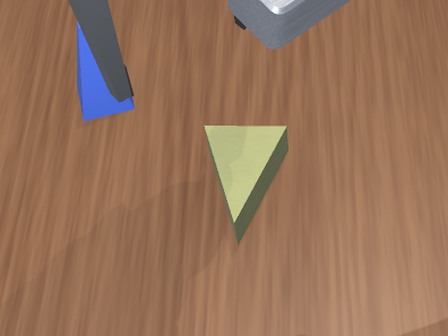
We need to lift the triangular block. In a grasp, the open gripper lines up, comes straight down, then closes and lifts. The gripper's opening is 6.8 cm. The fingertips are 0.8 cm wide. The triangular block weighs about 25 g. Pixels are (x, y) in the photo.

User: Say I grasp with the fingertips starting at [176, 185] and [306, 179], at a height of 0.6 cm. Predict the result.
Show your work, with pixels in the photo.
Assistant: Way in: clear.
The fingers overlap it by 1.3 cm from their tips.
Width at the pads: 2.6 cm
Once gripped, the pads press on it about 20° from head-on.
Weight: about 25 g
Center of mass: [243, 168], 0.6 cm horizontally from the middle of where it's gripped
The pads can hold that.
Answer: It's held firmly, and lifts cleanly.
